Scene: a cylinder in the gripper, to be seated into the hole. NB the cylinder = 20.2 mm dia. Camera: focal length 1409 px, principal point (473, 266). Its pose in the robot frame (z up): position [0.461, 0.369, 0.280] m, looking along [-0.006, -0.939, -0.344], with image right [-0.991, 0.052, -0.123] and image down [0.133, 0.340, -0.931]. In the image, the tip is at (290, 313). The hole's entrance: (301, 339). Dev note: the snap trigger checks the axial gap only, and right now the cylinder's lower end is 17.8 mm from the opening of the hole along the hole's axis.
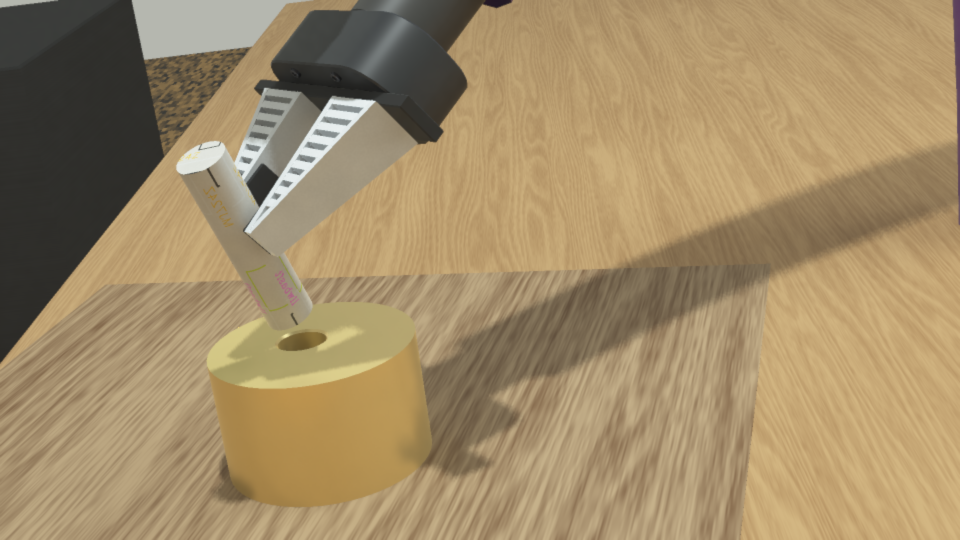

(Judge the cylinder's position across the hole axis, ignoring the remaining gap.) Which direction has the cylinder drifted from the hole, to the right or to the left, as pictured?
It has drifted to the left.
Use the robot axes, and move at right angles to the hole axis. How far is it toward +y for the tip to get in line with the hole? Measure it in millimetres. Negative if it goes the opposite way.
-13.2
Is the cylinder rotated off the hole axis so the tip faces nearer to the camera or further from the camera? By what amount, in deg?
Further, 15 degrees
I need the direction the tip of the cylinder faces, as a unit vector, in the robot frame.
[-0.24, -0.28, -0.93]
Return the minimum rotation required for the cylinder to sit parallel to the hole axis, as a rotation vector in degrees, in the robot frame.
[17, -14, 0]
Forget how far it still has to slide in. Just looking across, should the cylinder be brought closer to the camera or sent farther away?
farther away
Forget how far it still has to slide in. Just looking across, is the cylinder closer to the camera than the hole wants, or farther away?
closer
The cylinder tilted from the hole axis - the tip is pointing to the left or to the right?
Right
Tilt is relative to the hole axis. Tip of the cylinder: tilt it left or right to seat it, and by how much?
Left by 16°
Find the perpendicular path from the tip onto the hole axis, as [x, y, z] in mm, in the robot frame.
[-1.1, -13.2, 0.0]
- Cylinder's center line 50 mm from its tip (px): (237, 221)
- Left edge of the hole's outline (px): (277, 344)
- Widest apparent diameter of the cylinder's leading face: 49 px
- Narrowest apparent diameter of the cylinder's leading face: 27 px
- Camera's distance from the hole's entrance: 60.5 cm
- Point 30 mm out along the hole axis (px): (290, 274)
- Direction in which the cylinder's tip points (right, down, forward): [0.34, 0.74, 0.59]
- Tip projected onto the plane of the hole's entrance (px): (297, 352)
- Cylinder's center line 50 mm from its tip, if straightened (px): (269, 198)
